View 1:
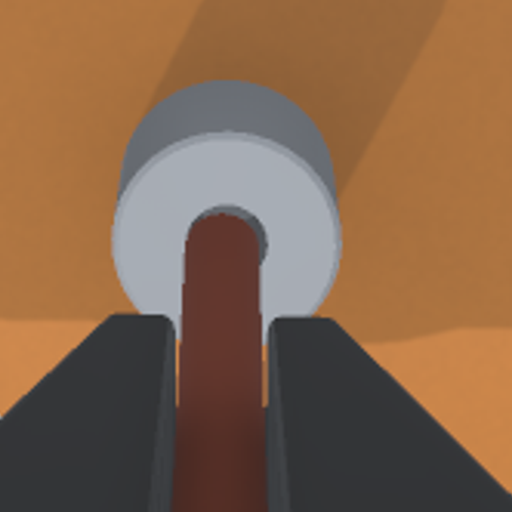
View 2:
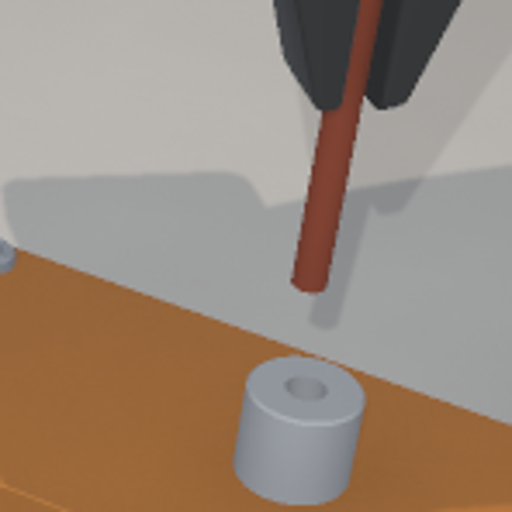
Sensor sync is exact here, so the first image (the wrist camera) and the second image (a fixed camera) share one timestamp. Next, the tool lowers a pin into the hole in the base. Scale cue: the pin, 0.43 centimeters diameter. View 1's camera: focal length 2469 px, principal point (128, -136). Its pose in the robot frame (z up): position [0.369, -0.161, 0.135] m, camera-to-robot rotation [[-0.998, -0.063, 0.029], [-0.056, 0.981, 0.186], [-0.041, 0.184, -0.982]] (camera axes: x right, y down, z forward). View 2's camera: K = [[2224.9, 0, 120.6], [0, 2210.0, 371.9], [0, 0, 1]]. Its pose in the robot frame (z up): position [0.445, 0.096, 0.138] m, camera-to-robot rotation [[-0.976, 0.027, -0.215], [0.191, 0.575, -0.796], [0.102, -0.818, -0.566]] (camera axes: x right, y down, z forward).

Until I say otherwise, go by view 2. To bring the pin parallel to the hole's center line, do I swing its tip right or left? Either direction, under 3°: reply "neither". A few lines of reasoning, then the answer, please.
Tip at (309, 283)
30 mm back along its center line: (351, 57)
If it were straight, that would be at (350, 55)
The difference has a component of 2.1 px right
At about 9.15 px/mm, that's 2.1 / 9.15 = 0.2 mm
Its back end leans asin(0.2 / 30) = 0° that way
So: neither
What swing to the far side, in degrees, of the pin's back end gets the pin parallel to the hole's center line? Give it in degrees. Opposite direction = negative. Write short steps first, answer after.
If it were straight, the pin would be seen about 59° from end-on
It's seen about 58° from end-on
Its back end leans 59 - 58 = 1° to the near side, so its tip points to the far side
So: 1
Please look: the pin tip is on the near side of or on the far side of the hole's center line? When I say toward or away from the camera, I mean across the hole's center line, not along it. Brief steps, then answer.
View 2: tip at (309, 283), hole at (306, 388)
View 1: tip at (221, 248), hole at (226, 244)
Let g be the gap along the axis, d the offset away from view 2's camera, and s the offset to the right in view 2
s ≈ -1.9 mm
In view 2 it looks 12.3 mm out along the axis: 0.83 g + 0.56 d = 12.3
In view 1 it looks 0.3 mm out along the axis: 0.33 g - 0.86 d + 0.38 s = 0.3
Solving: g = 12.4 mm, d = 3.6 mm
So: far side
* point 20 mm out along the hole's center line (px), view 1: (226, 367)
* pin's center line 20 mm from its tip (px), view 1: (220, 393)
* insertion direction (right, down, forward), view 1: [0.04, -0.18, 0.98]
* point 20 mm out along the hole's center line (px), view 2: (332, 246)
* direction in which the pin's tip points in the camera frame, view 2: [-0.11, 0.81, 0.58]
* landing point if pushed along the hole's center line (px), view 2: (293, 369)
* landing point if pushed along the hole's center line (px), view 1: (222, 181)
